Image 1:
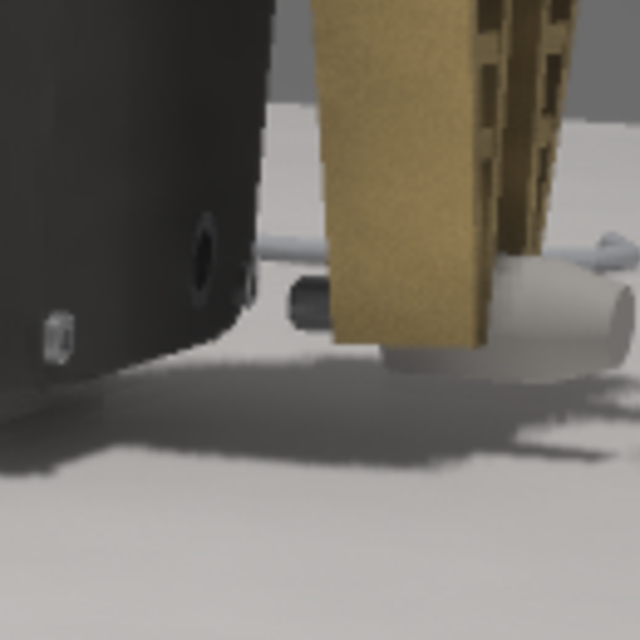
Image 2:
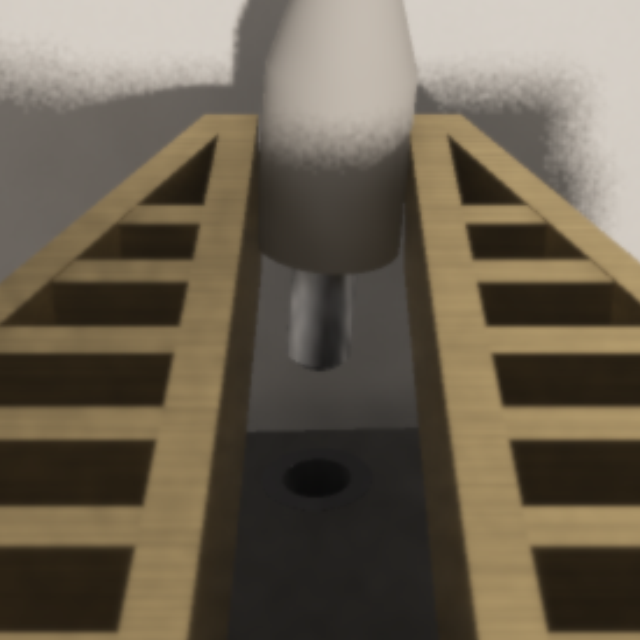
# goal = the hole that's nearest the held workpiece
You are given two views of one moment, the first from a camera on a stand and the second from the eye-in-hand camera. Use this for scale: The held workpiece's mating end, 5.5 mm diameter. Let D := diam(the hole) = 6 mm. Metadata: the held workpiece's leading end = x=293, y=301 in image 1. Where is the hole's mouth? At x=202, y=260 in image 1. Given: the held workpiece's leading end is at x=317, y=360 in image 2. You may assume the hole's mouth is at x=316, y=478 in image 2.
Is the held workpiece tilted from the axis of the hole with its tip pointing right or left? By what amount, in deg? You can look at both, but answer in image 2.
Left, 6°

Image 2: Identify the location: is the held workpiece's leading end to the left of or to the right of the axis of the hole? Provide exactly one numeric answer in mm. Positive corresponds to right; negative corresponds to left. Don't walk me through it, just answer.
0.4

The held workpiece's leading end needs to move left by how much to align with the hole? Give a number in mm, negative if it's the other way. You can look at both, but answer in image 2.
0.4

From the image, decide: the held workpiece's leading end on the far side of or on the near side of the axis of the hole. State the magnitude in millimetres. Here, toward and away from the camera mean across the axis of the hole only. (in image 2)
Far side, 3.4 mm

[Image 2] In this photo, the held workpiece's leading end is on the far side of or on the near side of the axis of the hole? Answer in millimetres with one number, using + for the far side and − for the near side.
3.4
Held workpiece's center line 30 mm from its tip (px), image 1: x=589, y=324
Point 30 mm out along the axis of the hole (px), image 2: x=304, y=151
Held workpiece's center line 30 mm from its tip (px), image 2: x=345, y=20
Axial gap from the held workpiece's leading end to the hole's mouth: 9.7 mm
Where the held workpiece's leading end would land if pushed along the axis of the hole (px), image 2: x=320, y=457
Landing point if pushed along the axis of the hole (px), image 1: x=198, y=295
